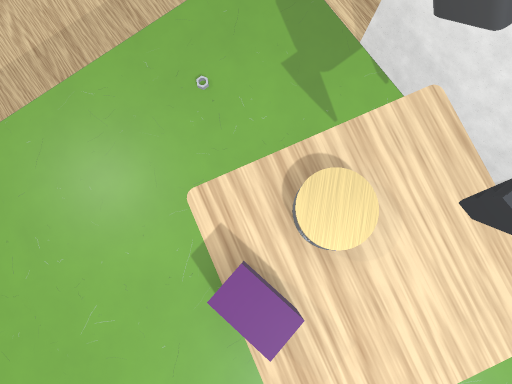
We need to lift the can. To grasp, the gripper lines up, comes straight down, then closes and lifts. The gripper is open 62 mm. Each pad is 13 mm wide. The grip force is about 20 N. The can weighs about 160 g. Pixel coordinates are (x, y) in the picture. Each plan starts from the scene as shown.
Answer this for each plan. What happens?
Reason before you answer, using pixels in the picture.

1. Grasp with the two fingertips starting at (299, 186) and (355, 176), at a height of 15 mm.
Way in: a finger hits the can at (361, 175).
Answer: A finger hits the can on the way in.

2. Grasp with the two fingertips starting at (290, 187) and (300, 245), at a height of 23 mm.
Way in: clear.
The fingers overlap it by 12 mm from their tips.
They only catch its edge, so the first finger pushes it aside.
Answer: A finger catches its edge, and pushes it aside.
